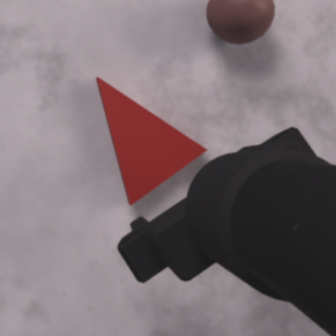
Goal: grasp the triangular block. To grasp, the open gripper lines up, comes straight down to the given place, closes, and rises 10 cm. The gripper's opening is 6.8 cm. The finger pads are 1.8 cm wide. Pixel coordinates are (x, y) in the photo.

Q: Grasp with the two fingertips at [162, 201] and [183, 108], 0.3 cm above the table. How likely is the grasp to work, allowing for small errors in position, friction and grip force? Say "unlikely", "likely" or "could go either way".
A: could go either way
